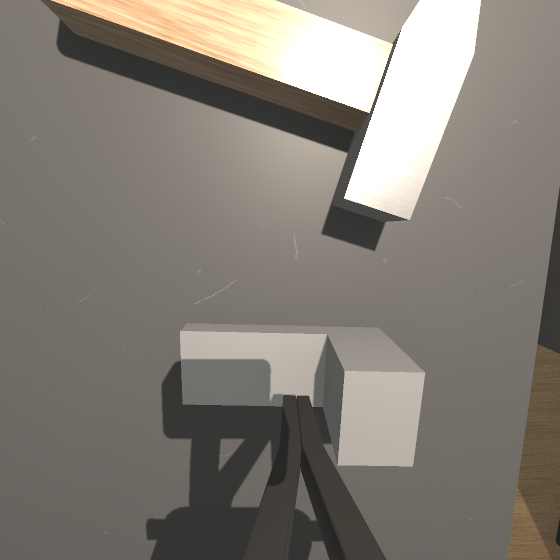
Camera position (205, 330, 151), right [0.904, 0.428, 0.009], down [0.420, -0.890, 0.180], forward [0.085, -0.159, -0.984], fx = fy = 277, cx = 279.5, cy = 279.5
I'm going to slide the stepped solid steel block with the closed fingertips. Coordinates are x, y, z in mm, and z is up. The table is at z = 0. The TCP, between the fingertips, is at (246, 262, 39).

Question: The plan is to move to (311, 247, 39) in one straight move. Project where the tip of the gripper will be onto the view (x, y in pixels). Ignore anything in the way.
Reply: (403, 483)

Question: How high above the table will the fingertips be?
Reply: 39 mm

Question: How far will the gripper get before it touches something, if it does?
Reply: About 15 mm

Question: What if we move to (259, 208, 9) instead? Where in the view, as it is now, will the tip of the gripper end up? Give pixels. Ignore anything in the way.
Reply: (272, 457)

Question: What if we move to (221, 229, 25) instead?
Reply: (221, 424)

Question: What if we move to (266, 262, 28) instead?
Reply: (331, 408)

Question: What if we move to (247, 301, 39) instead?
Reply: (337, 333)

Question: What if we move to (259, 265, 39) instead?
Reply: (323, 411)

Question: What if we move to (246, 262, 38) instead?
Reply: (295, 404)
